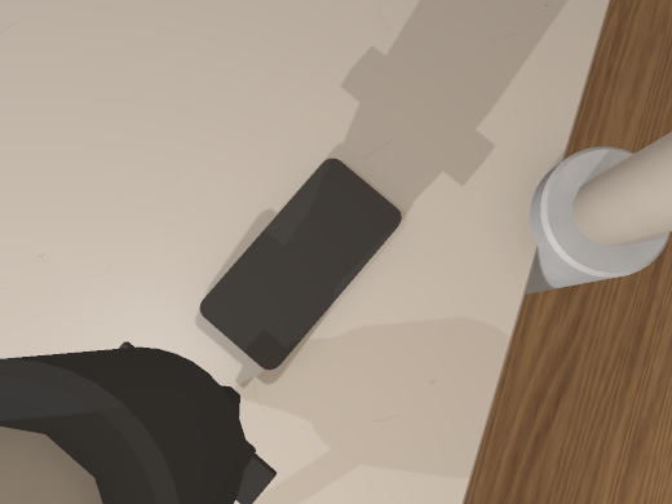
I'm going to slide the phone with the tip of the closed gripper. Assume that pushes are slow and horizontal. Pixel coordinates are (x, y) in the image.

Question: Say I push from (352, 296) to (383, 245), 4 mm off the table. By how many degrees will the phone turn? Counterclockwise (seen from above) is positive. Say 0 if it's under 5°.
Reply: 0
